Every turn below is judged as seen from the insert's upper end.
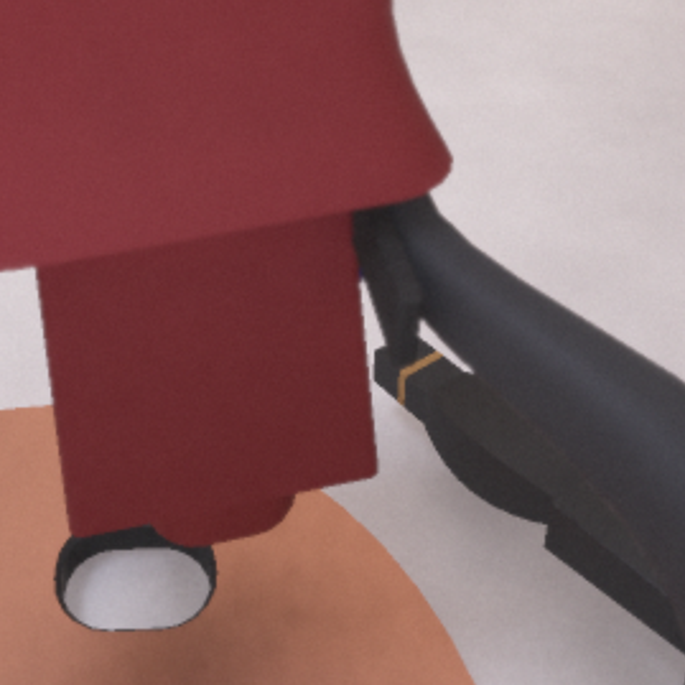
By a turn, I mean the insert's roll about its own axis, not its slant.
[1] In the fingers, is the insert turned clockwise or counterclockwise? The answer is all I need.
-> counterclockwise
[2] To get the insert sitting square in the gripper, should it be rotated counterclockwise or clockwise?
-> clockwise
